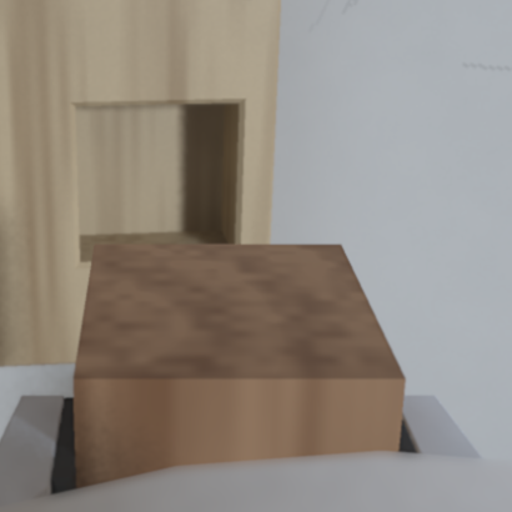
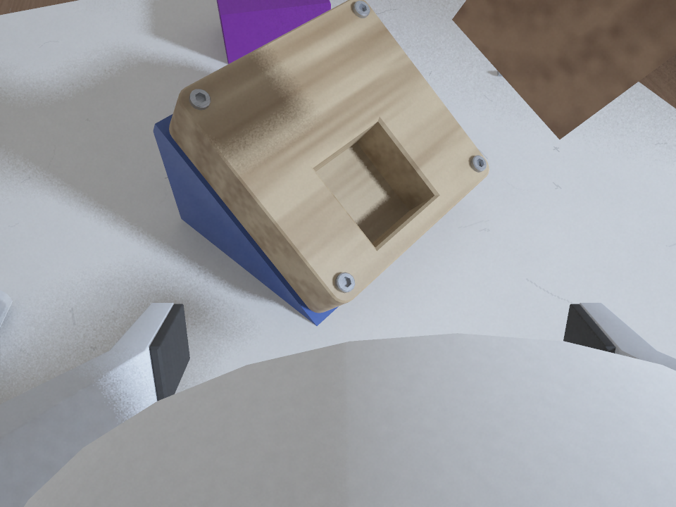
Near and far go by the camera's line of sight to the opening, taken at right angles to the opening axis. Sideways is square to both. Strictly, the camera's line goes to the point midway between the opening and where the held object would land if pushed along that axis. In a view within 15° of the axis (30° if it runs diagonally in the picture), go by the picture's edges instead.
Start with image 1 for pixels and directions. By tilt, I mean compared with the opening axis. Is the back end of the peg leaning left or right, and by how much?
Left, 6°

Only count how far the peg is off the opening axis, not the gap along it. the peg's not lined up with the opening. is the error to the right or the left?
to the left
